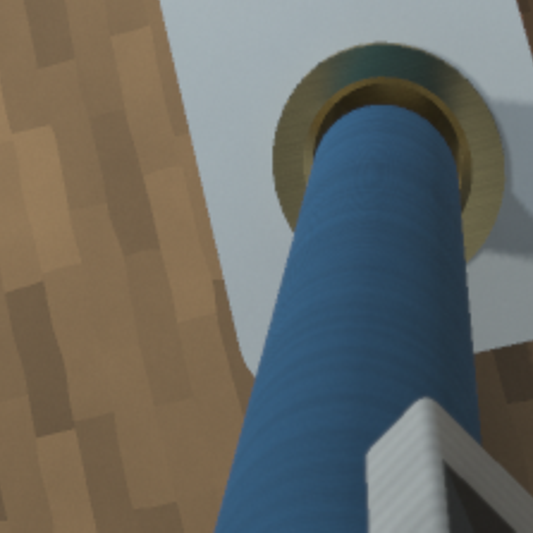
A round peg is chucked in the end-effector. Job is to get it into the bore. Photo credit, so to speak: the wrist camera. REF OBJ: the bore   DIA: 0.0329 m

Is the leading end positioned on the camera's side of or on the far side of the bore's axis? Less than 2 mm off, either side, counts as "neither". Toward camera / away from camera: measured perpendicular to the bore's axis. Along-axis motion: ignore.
neither
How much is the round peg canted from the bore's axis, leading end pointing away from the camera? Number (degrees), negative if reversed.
0
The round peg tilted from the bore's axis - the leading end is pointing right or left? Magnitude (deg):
0 degrees
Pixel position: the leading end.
x=384, y=181
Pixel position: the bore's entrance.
x=386, y=165
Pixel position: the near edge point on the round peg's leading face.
x=391, y=105
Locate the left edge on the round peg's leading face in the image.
x=312, y=170
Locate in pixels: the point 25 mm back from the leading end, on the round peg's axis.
x=378, y=249
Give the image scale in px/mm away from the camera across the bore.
4.8
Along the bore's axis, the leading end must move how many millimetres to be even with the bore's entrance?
7.9 mm
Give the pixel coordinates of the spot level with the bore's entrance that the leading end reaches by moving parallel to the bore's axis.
x=386, y=163
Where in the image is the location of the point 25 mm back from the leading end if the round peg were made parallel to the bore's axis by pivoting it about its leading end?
x=378, y=249
